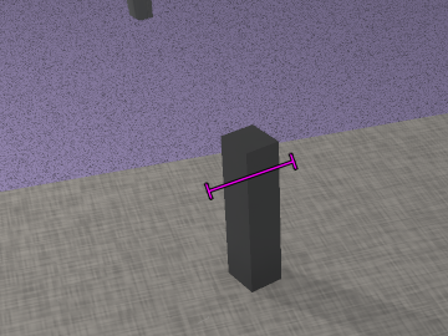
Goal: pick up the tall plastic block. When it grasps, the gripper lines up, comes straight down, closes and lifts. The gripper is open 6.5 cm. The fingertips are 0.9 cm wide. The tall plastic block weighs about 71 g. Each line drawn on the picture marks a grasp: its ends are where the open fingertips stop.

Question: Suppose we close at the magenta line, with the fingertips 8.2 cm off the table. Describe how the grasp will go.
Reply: It's held firmly, and lifts cleanly.
